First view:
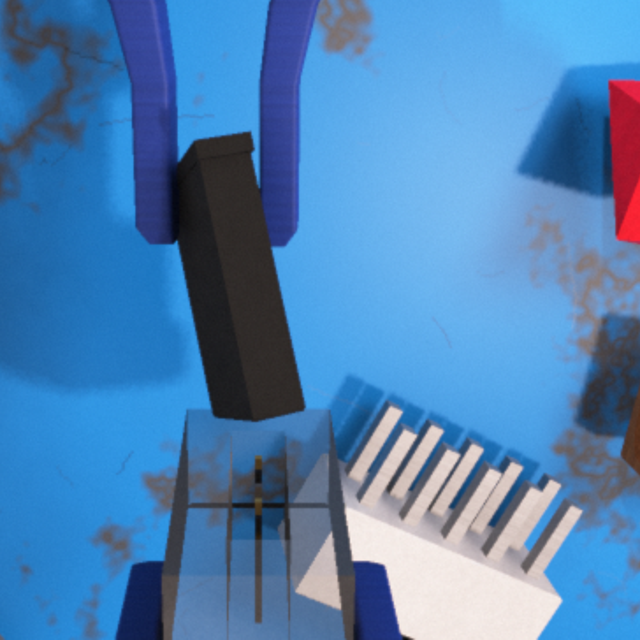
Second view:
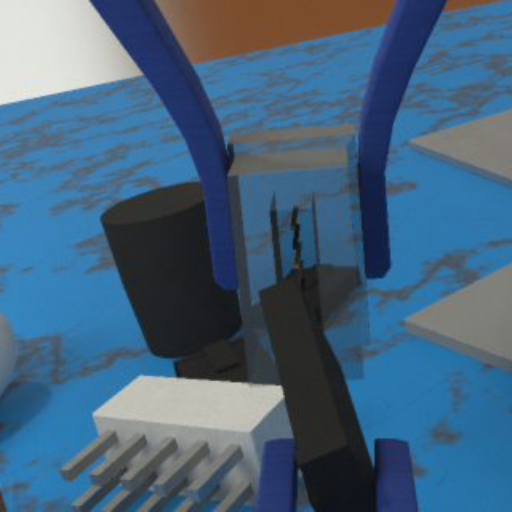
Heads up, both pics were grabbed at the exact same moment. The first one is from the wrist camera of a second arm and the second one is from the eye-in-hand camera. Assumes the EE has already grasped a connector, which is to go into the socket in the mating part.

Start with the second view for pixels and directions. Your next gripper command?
Swing the connector's tail end 16° left and 21° toward the camera, pivoting on its leading end. Turn it 16° clockwise, as seen from its tail end. Shift the connector 1 mm left and 6 mm toward the camera. Then guide it straight in.

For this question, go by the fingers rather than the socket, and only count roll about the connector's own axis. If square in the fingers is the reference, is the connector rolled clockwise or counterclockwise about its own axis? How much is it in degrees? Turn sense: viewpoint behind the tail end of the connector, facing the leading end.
counterclockwise, 18°
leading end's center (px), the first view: (255, 414)
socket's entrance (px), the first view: (258, 480)
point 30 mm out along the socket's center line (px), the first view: (258, 202)
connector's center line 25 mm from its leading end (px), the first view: (209, 192)
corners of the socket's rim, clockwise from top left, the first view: (231, 431), (284, 431), (290, 539), (226, 539)
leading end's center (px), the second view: (301, 329)
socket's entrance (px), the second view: (297, 280)
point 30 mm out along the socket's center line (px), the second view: (286, 378)
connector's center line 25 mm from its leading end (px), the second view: (344, 479)
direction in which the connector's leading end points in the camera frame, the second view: [-0.23, -0.54, 0.81]
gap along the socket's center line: 5 mm
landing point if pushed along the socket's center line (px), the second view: (302, 316)
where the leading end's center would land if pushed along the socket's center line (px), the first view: (256, 453)
